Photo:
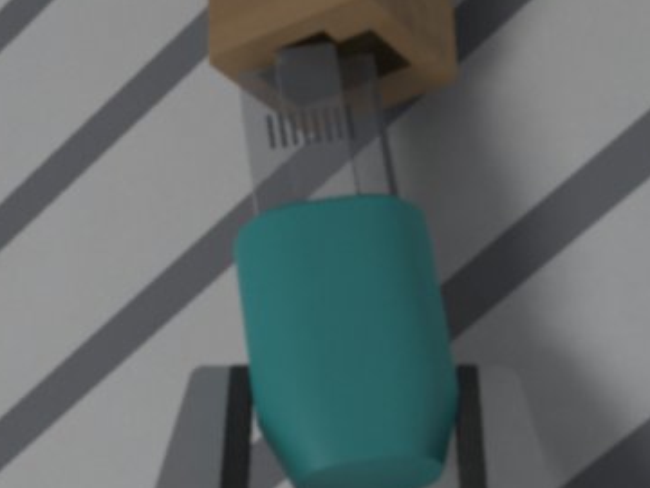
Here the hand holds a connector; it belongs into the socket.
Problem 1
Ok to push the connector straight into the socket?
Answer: No. Swing the connector's back end 6° left and 4° to the far side, pivoting on its tip. Twist it 33° counterclockwise, as seen from its back end. Move the connector 2.5 mm right and 0.5 mm to the near side. Then push it straight in.
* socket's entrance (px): (334, 69)
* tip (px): (306, 83)
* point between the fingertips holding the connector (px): (353, 382)
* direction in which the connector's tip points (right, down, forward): [-0.14, -0.90, 0.41]
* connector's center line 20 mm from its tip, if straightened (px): (313, 293)
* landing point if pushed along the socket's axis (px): (305, 74)
